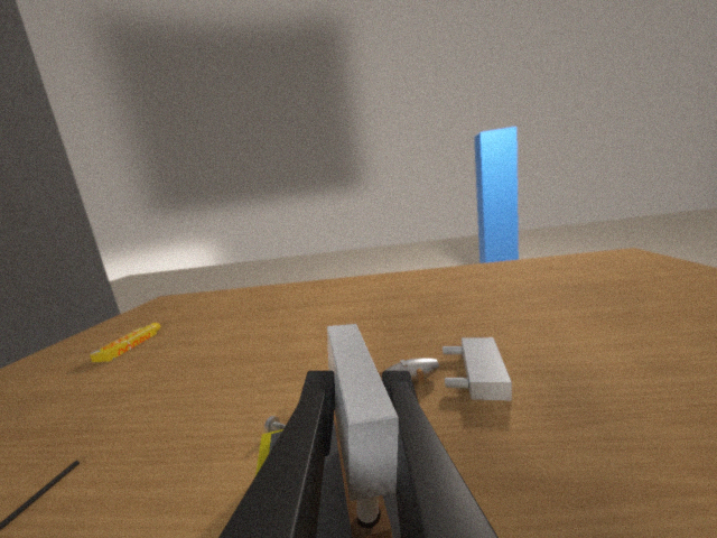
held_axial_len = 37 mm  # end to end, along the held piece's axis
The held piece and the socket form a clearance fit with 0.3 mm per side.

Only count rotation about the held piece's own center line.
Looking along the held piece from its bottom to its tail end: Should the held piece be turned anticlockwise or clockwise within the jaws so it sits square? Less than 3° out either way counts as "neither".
anticlockwise

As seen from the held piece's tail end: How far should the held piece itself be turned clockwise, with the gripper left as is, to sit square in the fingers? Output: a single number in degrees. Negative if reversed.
10.6
